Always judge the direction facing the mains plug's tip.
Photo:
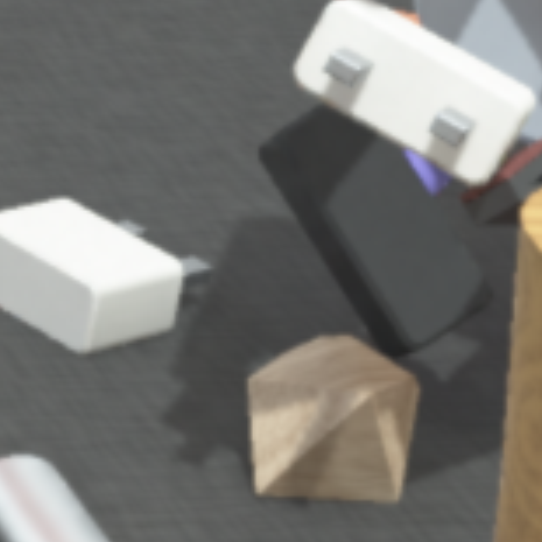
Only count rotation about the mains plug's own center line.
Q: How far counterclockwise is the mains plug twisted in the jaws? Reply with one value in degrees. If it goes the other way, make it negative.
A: 28.3
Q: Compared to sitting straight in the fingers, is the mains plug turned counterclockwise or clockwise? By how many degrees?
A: 28.3° counterclockwise
